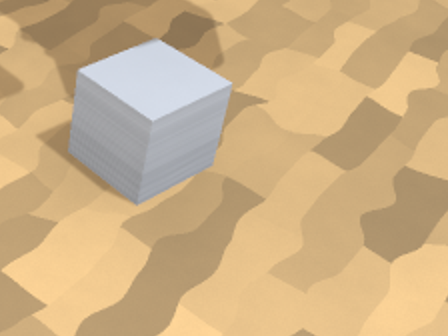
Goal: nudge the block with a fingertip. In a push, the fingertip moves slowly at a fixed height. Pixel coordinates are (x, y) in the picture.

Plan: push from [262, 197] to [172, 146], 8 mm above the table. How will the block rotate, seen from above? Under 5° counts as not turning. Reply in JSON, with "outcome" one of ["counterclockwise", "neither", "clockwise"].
{"outcome": "counterclockwise"}
